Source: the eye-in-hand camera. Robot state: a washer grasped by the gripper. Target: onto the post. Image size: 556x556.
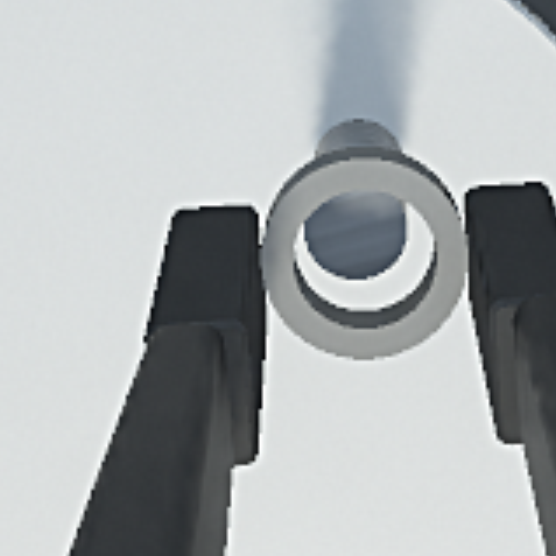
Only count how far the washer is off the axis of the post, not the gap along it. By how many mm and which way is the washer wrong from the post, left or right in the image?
1 mm right

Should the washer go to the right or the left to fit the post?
It should go to the left.
